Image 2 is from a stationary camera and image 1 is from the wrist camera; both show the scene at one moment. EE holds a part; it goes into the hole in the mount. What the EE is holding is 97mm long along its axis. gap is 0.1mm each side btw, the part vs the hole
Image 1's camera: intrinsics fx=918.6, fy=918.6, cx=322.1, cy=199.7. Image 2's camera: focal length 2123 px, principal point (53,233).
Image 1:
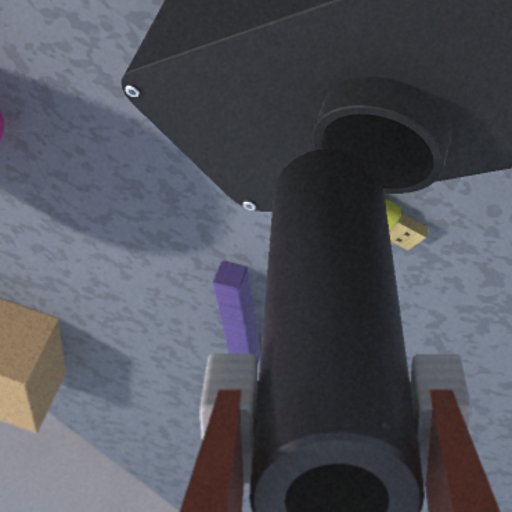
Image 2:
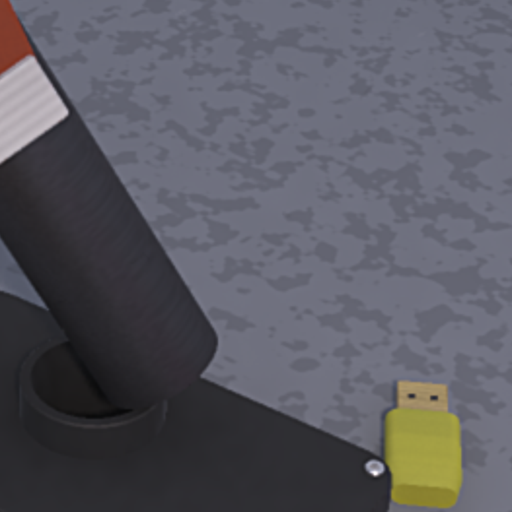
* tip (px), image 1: (328,198)
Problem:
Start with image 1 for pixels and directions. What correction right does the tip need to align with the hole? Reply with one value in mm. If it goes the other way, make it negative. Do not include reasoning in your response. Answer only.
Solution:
7.7
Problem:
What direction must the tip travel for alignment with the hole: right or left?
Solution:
right
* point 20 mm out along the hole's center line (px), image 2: (95,306)
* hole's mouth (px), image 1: (376,153)
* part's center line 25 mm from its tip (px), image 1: (330,253)
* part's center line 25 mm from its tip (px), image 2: (105,278)
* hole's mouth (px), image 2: (93,377)
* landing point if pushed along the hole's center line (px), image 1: (337,173)
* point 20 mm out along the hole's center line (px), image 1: (355,220)
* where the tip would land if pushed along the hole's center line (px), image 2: (159,393)
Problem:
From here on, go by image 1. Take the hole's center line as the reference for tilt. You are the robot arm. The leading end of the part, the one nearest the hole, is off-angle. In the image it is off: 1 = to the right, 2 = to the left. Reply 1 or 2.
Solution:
2
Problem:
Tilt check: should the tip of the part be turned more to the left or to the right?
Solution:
right
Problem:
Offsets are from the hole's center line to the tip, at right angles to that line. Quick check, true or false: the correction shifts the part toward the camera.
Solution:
True
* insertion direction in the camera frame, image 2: [-0.01, 0.81, 0.59]
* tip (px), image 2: (161,364)
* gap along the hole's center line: 8.1 mm
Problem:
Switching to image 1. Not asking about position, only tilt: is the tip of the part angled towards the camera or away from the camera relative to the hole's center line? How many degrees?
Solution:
28.9 degrees away
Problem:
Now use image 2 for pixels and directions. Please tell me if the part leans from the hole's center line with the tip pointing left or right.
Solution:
right
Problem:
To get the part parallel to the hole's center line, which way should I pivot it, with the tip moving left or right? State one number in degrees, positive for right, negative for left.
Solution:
-30.3
